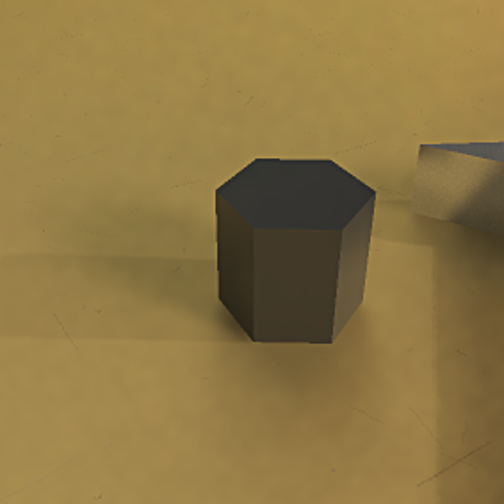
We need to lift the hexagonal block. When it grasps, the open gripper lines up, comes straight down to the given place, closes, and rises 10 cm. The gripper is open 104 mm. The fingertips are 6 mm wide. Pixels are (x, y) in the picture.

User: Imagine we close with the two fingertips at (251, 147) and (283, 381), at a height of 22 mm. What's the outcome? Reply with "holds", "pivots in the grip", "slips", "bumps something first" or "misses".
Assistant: holds
